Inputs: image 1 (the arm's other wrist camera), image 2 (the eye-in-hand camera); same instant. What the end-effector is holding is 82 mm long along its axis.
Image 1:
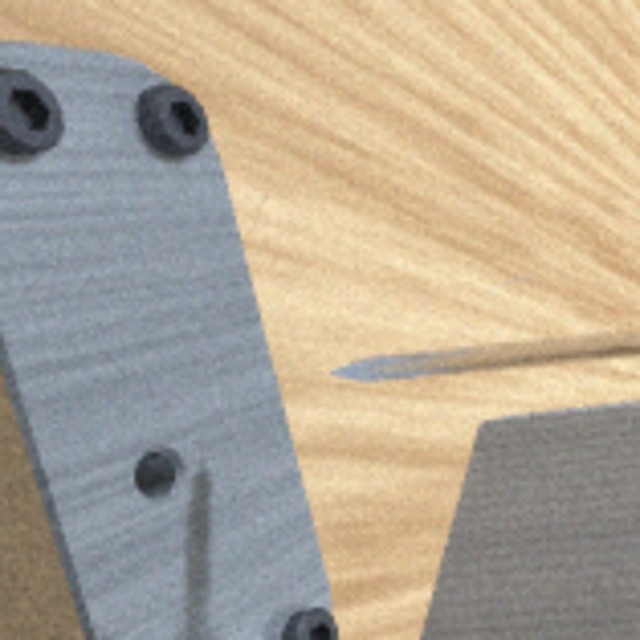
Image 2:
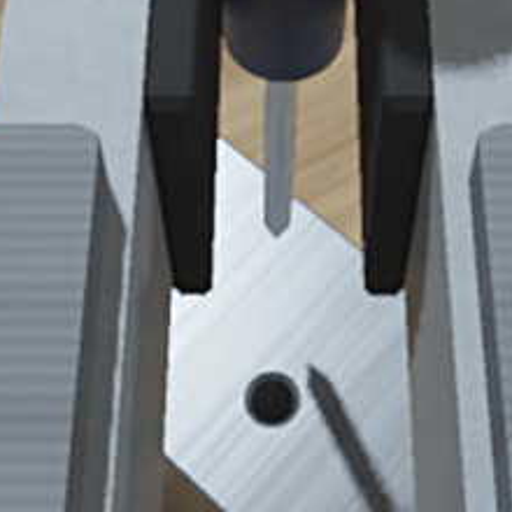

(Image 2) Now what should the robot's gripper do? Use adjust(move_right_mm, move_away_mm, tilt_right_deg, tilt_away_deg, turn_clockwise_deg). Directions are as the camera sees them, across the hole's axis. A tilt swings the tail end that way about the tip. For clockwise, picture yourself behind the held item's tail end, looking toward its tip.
adjust(-0.6, -9.0, -1, 0, 0)

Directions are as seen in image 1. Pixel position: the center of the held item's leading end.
(331, 373)

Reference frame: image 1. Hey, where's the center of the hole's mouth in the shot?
(161, 475)

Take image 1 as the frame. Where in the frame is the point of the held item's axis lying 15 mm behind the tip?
(497, 357)

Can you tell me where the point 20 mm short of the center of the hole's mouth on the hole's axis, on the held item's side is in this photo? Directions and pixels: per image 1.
(386, 452)

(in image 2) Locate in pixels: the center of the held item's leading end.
(276, 238)

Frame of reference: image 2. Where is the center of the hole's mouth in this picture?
(272, 399)

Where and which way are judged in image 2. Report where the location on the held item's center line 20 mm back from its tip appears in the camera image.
(280, 113)

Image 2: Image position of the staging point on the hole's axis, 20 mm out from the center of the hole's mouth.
(269, 304)

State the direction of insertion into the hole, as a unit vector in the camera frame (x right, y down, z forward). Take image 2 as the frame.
[0.00, 0.60, 0.80]

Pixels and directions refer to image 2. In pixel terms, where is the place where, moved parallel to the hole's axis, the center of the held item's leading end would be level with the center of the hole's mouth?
(277, 296)

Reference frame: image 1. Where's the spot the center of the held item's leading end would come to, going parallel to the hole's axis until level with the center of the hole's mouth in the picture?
(209, 387)

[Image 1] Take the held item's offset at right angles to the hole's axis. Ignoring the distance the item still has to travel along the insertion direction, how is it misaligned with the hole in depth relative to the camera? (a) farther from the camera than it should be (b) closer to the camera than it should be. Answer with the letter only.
a

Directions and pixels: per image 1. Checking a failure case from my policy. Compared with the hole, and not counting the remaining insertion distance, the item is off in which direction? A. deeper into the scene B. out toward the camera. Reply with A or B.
A

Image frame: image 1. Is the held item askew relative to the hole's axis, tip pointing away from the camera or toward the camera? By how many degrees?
1° toward
